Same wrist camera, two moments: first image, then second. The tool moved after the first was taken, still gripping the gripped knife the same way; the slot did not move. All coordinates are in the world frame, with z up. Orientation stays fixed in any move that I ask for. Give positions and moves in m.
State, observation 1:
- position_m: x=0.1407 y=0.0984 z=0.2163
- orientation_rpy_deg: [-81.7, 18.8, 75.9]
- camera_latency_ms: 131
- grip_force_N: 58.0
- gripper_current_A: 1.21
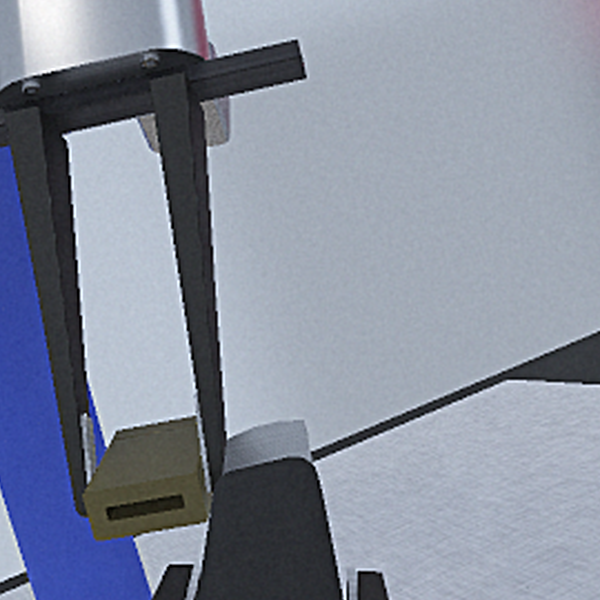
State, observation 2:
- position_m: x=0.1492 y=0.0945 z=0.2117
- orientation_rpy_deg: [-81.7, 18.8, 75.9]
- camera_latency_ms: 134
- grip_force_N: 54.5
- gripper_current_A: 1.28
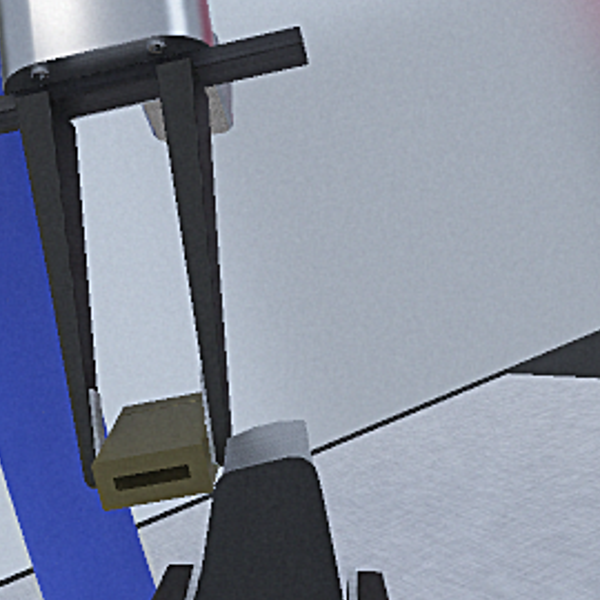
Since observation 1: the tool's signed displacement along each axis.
x=0.0085 y=-0.0039 z=-0.0046

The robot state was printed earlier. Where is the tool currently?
x=0.1492 y=0.0945 z=0.2117

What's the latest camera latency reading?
134 ms
